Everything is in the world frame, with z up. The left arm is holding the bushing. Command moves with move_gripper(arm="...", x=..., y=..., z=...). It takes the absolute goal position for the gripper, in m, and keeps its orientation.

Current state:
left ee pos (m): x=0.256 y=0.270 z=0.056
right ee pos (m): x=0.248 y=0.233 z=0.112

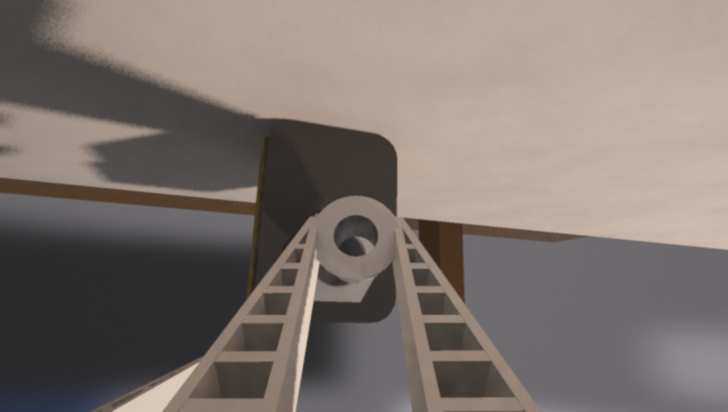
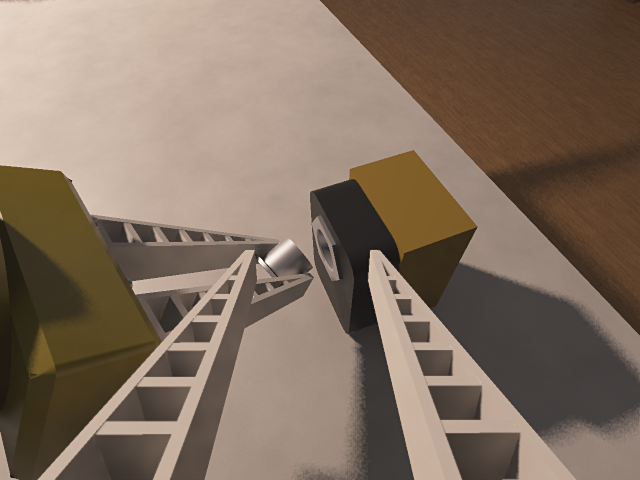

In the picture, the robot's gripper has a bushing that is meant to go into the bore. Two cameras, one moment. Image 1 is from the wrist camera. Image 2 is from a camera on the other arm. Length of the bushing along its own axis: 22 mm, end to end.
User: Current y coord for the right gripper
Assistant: 0.233
